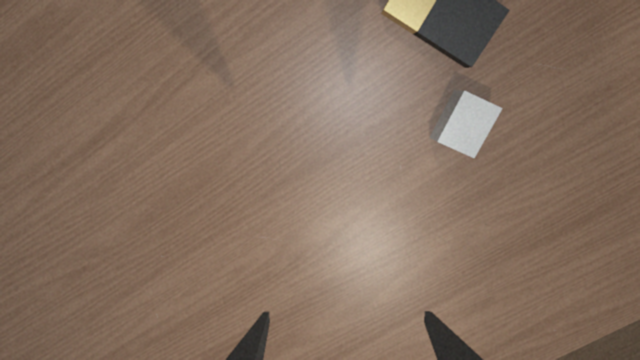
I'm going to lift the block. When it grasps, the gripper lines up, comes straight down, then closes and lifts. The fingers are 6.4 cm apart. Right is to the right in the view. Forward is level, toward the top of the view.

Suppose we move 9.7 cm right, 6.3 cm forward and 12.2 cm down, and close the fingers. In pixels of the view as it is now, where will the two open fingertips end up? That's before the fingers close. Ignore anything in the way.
[428, 127] and [519, 127]

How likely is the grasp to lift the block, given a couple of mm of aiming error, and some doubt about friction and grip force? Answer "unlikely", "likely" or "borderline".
likely

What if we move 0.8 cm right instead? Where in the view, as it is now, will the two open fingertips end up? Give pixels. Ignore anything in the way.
[288, 316] and [442, 316]

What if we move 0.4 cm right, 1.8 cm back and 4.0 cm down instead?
[289, 296] and [408, 296]

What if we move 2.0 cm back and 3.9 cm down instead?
[281, 300] and [400, 300]
